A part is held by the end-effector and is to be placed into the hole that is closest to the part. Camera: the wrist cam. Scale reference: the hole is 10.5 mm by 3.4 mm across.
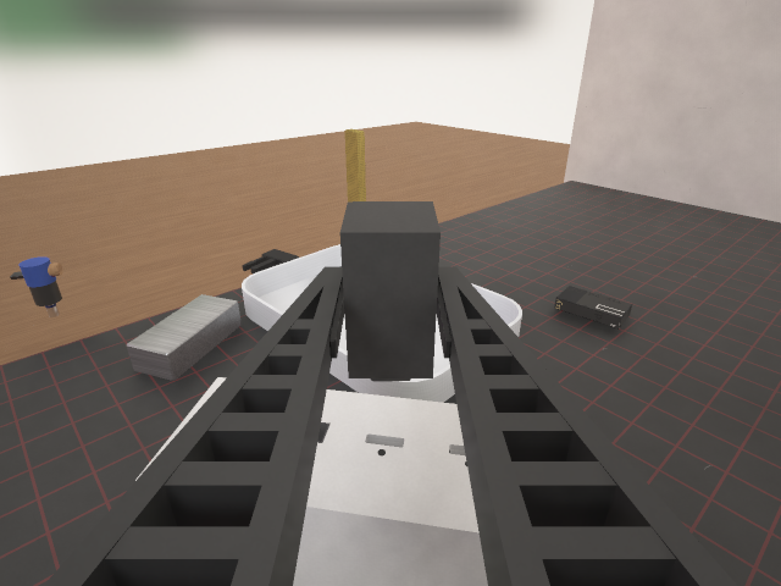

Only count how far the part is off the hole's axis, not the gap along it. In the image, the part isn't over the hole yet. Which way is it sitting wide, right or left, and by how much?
Right, 1.6 mm
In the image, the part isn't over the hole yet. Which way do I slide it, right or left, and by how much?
Left, 1.6 mm
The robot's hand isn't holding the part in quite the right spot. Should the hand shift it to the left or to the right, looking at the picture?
It should shift it to the left.
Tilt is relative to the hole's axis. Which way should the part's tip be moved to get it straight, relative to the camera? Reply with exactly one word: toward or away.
toward
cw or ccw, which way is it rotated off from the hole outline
ccw
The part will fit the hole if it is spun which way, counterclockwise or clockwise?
clockwise
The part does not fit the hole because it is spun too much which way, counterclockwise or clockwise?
counterclockwise
